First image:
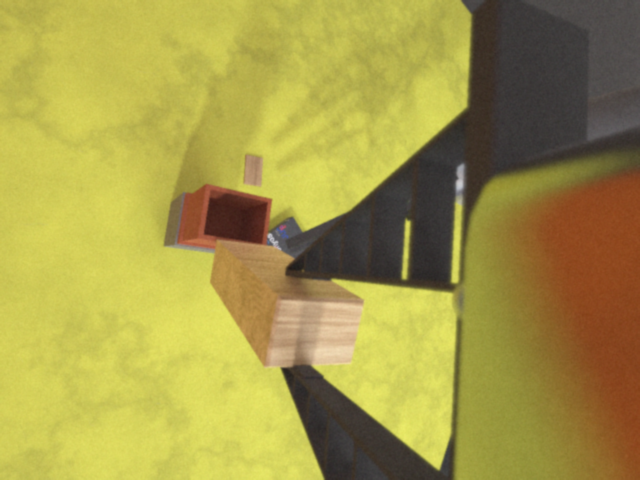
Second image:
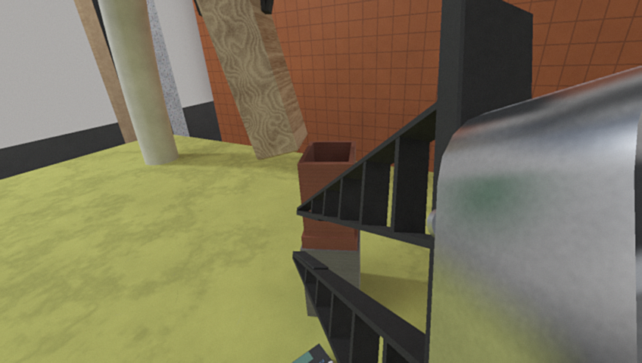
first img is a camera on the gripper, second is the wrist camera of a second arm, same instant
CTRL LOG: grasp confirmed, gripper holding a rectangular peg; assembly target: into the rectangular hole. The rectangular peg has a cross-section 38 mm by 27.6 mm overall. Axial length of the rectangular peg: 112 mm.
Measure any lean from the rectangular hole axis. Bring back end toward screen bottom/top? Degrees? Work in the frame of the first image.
Toward screen top, 12°

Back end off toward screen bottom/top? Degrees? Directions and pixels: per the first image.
Toward screen bottom, 12°

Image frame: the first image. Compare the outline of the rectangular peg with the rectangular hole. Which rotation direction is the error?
Counterclockwise

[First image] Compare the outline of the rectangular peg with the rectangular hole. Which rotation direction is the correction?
Clockwise

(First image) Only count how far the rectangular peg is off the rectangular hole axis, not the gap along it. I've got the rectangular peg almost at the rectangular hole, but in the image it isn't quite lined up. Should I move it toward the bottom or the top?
top

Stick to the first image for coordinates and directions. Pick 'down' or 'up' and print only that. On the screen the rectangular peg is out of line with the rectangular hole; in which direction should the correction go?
up

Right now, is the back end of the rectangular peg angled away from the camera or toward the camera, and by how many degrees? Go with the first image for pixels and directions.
Toward the camera, 4 degrees
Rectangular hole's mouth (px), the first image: [237, 217]
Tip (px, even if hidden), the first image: [242, 263]
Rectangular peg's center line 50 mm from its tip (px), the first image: [266, 285]
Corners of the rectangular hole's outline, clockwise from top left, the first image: [210, 189], [268, 202], [262, 244], [203, 234]
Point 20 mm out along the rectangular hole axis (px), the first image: [247, 214]
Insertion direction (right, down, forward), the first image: [-0.50, 0.03, 0.86]
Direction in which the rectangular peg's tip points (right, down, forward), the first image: [-0.45, -0.18, 0.88]
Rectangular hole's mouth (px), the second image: [329, 151]
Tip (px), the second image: [284, 147]
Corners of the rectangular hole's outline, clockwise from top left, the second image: [313, 142], [351, 142], [348, 161], [302, 161]
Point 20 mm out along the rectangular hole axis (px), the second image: [327, 122]
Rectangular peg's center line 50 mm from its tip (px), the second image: [259, 73]
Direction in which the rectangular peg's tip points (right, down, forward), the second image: [0.27, 0.90, 0.36]
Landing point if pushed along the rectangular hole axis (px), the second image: [285, 154]
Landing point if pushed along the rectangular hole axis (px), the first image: [239, 263]

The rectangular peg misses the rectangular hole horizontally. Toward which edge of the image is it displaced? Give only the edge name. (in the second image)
left

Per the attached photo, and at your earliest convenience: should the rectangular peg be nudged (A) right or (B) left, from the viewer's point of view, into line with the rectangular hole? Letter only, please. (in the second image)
A

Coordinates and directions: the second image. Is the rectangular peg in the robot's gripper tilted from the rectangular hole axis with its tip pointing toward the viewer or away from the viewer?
Toward

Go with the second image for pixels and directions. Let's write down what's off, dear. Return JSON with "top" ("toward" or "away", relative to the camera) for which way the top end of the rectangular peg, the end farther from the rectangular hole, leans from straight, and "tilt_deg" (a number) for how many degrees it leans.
{"top": "away", "tilt_deg": 4}
